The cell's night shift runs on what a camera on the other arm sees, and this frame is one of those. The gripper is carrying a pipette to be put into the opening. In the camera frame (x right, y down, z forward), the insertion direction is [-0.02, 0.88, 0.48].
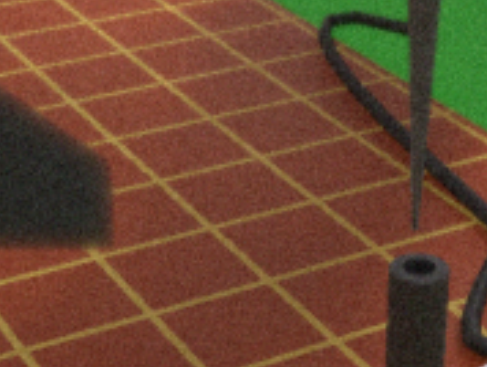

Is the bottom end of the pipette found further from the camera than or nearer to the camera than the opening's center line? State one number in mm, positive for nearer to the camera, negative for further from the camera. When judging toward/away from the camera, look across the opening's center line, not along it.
2
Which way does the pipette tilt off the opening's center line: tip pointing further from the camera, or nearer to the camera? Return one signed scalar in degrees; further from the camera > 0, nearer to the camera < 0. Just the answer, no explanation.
0
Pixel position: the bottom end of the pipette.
(414, 229)
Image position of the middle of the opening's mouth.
(419, 266)
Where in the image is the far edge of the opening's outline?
(419, 258)
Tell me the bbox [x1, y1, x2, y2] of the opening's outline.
[402, 258, 436, 275]
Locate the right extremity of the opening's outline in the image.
(436, 267)
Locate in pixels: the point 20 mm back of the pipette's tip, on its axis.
(419, 118)
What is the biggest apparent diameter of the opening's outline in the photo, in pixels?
34
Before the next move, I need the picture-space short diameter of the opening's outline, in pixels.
17
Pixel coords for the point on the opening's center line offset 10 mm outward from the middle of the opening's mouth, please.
(421, 214)
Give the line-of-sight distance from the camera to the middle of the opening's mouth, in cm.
25.2 cm
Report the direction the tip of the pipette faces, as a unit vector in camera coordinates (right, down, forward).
[-0.02, 0.88, 0.48]
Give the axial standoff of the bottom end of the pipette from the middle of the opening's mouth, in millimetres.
8
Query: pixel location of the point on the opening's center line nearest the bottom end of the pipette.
(421, 223)
